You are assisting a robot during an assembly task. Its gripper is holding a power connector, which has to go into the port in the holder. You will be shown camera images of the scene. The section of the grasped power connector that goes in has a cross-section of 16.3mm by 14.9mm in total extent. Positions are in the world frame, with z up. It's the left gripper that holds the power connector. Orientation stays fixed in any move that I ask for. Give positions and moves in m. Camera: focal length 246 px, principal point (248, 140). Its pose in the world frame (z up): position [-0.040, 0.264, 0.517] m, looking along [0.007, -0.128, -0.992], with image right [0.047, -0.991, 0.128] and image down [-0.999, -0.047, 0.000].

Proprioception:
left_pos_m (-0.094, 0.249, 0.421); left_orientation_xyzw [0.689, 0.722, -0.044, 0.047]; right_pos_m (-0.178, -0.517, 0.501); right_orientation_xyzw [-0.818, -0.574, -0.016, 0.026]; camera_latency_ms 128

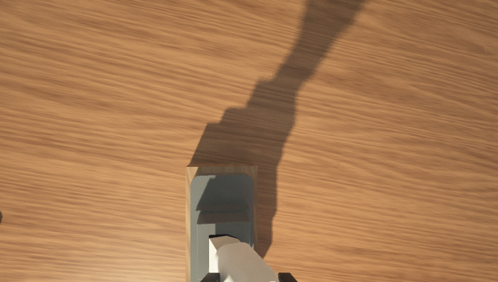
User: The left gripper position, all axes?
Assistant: (-0.094, 0.249, 0.421)
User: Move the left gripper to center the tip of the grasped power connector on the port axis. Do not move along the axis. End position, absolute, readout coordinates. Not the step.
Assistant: (-0.094, 0.249, 0.421)
